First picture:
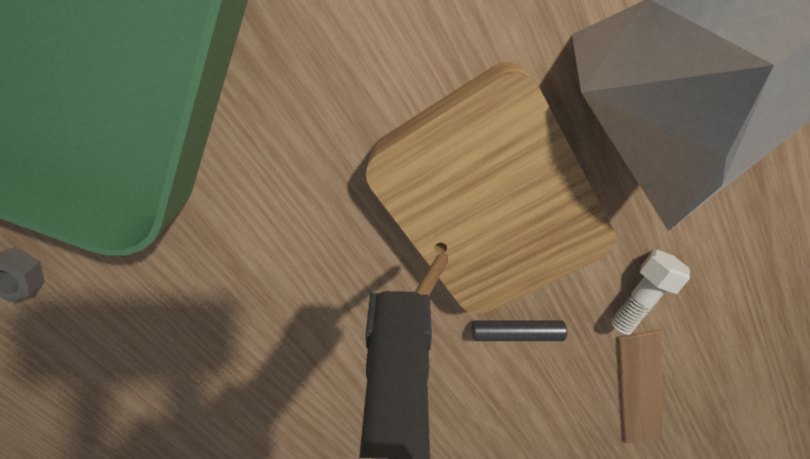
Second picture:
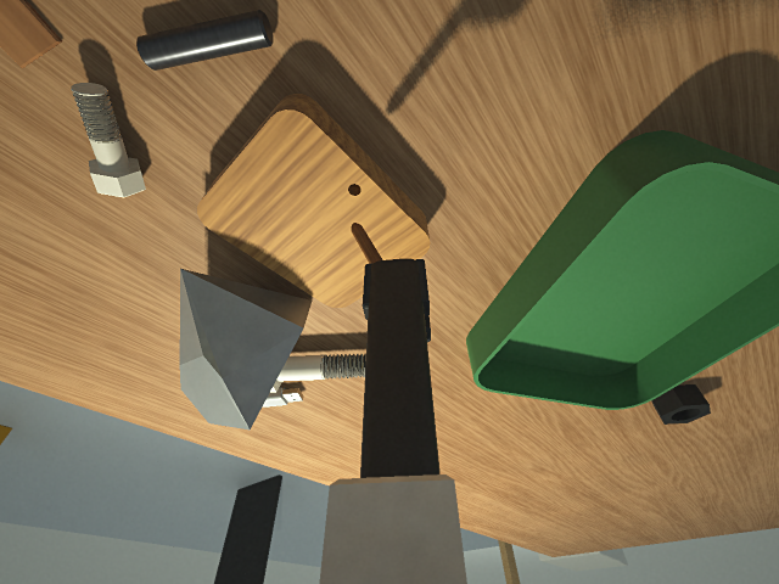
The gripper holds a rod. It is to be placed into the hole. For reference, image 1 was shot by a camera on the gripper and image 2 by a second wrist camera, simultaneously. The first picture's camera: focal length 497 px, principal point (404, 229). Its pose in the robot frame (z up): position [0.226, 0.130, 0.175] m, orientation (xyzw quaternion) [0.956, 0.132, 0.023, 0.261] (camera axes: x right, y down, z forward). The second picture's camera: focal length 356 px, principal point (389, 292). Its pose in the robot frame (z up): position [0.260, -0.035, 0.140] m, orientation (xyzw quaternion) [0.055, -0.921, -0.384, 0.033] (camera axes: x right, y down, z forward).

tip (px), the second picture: (354, 225)
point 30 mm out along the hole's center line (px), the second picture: (349, 237)
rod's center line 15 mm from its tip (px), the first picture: (430, 279)
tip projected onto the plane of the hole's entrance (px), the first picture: (442, 234)
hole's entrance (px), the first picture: (440, 248)
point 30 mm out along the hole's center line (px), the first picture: (444, 297)

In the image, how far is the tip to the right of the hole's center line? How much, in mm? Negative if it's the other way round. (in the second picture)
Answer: 1.2

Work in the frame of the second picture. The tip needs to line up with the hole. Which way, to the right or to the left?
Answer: left

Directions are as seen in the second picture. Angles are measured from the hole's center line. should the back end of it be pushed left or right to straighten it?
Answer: left

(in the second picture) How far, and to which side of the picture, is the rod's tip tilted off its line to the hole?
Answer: 19° to the left
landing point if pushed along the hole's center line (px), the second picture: (356, 204)
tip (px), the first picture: (444, 255)

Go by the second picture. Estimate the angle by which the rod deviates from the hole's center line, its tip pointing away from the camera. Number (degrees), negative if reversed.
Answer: 6

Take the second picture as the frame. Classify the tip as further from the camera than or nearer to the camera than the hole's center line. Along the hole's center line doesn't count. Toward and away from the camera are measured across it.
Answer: further
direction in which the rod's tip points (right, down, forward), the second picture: [-0.36, -0.63, 0.69]
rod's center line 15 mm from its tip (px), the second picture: (367, 247)
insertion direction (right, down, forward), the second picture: [-0.02, -0.71, 0.70]
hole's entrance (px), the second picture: (354, 189)

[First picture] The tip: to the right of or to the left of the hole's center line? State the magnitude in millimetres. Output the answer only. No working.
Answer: 1.2 mm right

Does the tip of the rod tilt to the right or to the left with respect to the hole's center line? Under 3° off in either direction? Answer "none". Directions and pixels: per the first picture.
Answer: right

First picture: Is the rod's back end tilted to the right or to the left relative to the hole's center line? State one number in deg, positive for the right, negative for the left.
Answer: -20
